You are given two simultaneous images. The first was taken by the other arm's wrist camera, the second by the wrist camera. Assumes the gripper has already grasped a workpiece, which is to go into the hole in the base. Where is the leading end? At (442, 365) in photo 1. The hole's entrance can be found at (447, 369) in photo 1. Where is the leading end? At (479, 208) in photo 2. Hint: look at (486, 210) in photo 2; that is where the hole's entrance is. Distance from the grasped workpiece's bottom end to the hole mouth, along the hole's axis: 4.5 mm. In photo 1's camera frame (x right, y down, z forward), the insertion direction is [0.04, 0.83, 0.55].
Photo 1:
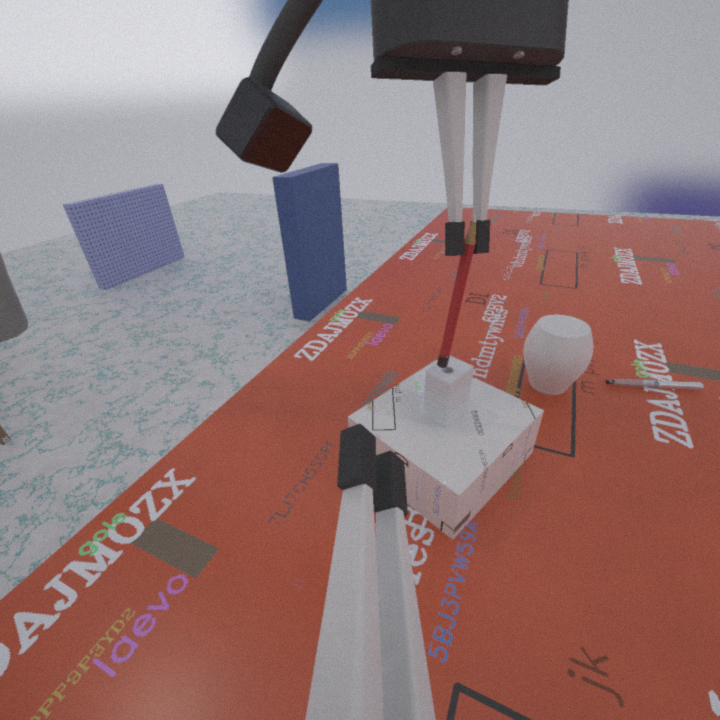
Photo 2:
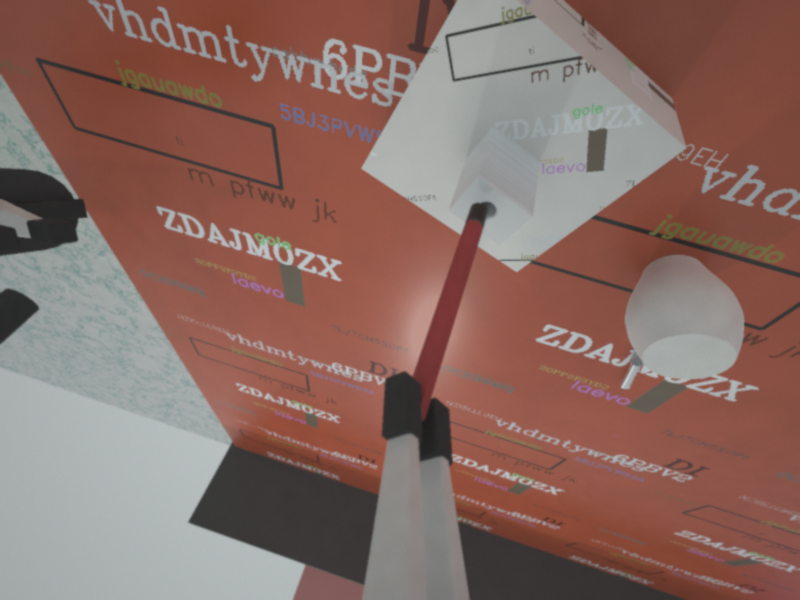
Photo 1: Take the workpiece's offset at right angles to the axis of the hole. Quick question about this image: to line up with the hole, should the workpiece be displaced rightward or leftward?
It should be displaced rightward.
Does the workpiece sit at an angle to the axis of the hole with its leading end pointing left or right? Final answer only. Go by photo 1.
left
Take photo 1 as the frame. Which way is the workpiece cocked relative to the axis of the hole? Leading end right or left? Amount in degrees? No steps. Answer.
left, 6°
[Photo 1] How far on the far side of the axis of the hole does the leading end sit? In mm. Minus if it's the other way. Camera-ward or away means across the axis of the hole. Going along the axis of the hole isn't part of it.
-2
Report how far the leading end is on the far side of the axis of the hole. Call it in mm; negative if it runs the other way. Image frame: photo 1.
-2
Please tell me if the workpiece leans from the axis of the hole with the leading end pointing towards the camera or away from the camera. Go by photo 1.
away
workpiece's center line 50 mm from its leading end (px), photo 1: (455, 304)
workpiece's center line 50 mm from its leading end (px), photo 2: (447, 306)
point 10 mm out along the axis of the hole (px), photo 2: (482, 225)
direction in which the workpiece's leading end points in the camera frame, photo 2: [0.32, -0.80, 0.51]
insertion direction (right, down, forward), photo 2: [0.27, -0.75, 0.61]
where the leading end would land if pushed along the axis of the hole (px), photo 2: (481, 201)
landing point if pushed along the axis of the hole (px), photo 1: (441, 370)
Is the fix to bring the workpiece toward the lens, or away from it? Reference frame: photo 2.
Away from the lens, 4 mm.
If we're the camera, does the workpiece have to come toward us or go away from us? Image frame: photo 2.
away from us
